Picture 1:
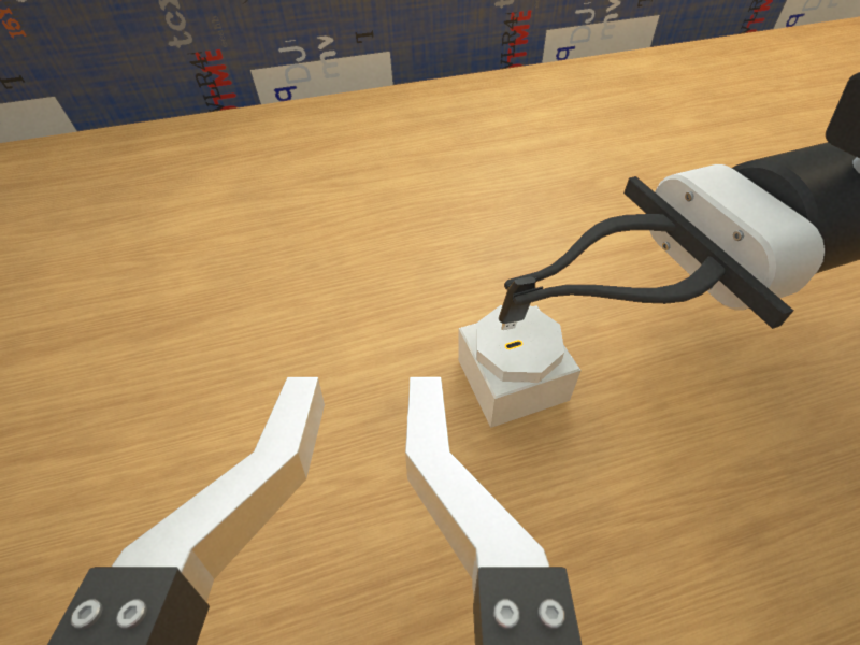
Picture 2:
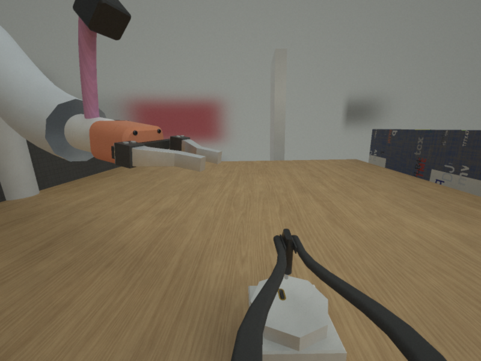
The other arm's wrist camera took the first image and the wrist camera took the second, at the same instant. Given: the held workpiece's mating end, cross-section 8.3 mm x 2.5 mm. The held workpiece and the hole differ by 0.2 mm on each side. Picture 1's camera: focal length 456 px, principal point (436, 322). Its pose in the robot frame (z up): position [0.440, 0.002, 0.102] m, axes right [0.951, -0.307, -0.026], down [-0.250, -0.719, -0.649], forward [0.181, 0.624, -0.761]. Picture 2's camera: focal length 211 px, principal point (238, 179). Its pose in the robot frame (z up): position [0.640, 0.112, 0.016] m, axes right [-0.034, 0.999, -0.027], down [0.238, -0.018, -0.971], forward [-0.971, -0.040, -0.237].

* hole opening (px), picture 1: (513, 344)
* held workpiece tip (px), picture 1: (508, 327)
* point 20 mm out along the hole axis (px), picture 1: (517, 320)
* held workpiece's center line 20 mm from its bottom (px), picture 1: (518, 300)
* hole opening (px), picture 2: (281, 294)
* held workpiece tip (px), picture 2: (285, 274)
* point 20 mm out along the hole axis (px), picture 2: (282, 268)
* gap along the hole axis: 12.4 mm
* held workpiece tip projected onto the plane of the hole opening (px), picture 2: (284, 290)
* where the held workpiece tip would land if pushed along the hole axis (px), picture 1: (505, 342)

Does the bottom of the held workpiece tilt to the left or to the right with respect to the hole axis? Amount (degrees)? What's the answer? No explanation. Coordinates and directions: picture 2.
left, 1°

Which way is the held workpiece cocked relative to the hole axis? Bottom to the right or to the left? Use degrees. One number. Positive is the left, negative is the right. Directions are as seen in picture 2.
1

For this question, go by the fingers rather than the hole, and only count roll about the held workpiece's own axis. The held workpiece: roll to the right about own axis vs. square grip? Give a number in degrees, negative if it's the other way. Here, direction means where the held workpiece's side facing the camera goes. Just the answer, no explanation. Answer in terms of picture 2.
0

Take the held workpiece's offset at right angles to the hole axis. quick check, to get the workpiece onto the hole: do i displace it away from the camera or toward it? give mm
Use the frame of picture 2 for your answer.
toward the camera, 3.9 mm

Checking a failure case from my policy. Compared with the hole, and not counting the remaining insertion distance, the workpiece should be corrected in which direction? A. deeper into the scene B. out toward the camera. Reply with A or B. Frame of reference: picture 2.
B

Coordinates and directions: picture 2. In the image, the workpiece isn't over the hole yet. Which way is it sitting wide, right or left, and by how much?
Right, 2.0 mm

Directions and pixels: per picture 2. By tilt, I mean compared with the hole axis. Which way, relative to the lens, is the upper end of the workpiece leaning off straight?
Toward the lens

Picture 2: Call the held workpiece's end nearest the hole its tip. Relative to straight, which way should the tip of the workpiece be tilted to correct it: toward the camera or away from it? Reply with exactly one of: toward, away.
toward
